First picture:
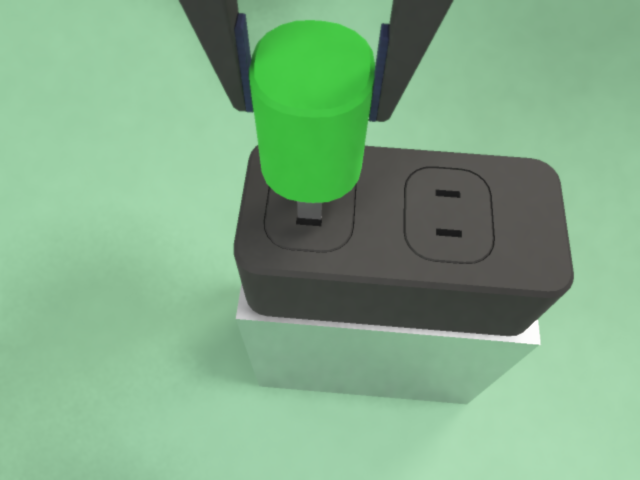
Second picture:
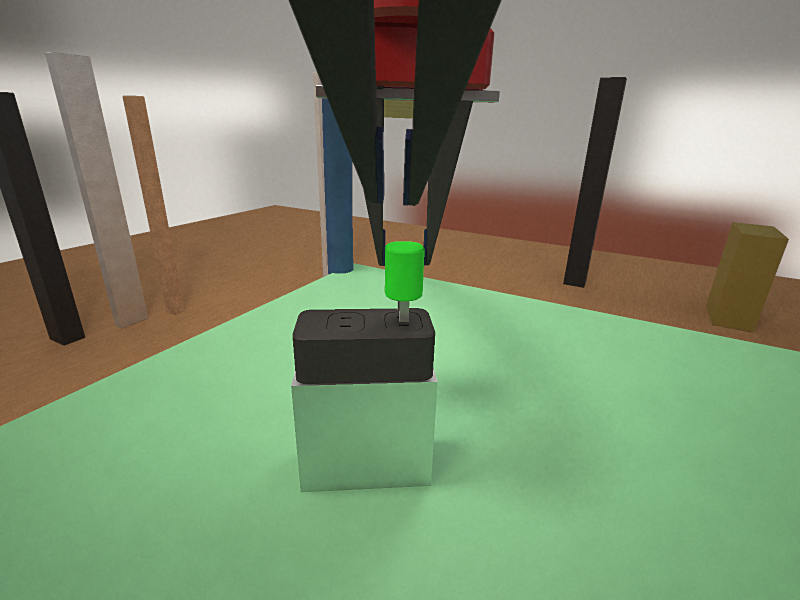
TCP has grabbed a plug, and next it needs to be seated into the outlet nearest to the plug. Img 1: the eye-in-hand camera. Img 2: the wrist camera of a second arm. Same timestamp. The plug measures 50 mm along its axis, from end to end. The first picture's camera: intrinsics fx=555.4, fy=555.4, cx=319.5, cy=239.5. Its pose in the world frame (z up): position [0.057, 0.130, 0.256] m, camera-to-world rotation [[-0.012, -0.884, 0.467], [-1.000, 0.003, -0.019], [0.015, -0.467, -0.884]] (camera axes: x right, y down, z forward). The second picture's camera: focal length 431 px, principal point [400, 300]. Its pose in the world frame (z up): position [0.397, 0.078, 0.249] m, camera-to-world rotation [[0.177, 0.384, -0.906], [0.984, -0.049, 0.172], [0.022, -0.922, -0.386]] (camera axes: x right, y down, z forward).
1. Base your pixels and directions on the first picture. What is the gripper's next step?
It's lined up and straight, so push it straight in.

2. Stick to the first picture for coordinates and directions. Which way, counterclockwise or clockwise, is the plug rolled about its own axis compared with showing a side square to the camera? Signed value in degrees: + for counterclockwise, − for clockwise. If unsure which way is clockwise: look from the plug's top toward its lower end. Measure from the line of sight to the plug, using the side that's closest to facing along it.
-5

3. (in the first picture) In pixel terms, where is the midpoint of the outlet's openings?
[311, 202]

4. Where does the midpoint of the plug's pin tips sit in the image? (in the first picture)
[311, 196]

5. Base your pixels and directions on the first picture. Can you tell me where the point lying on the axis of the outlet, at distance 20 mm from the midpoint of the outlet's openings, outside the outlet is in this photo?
[311, 159]

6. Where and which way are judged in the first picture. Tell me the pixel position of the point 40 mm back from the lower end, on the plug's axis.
[312, 96]

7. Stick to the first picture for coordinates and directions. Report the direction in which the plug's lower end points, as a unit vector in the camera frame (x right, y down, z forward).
[-0.02, 0.46, 0.89]

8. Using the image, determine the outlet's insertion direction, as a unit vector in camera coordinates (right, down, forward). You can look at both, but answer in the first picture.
[-0.02, 0.47, 0.88]

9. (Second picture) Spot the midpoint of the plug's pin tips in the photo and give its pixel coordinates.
[403, 317]

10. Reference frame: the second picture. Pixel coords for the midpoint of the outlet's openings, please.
[403, 321]

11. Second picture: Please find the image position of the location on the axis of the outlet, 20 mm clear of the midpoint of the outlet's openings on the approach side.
[403, 293]

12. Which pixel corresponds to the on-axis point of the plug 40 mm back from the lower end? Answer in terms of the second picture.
[404, 260]

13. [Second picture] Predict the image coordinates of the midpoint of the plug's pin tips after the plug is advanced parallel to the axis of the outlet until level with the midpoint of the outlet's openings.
[402, 321]

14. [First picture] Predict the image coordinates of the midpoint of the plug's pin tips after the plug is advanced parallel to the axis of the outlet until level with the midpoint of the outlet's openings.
[311, 201]
